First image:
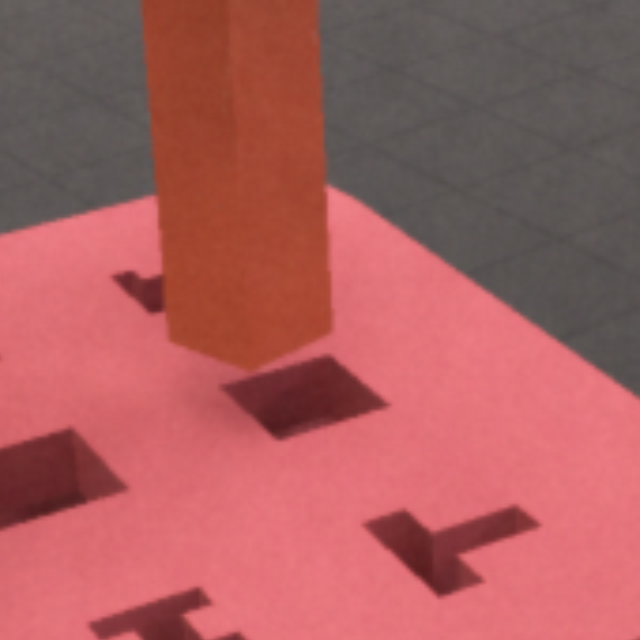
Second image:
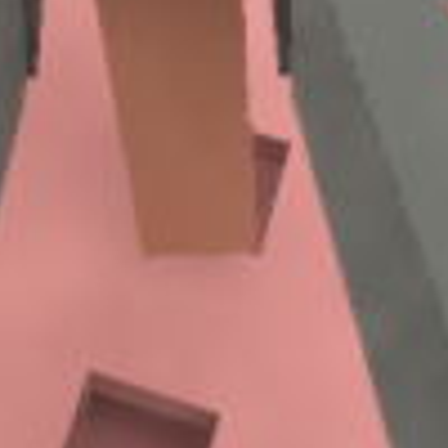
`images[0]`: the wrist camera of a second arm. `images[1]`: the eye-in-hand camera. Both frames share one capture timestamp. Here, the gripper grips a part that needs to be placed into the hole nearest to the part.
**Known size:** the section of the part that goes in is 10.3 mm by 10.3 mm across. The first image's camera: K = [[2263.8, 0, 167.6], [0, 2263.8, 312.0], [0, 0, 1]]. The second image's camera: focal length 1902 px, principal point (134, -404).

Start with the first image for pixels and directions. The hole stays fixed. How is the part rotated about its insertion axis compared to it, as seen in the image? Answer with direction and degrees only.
counterclockwise 18 degrees

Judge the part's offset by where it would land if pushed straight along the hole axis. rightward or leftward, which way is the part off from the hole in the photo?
leftward

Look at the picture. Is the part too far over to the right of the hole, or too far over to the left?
left

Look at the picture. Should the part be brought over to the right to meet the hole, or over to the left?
right

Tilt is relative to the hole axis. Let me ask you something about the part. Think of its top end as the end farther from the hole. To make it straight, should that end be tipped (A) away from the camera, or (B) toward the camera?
B

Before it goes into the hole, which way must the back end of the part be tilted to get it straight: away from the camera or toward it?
The back end must be tilted 4° toward the camera.

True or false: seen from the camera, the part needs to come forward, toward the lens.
False

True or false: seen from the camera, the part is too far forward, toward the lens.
True

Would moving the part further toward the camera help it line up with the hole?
No
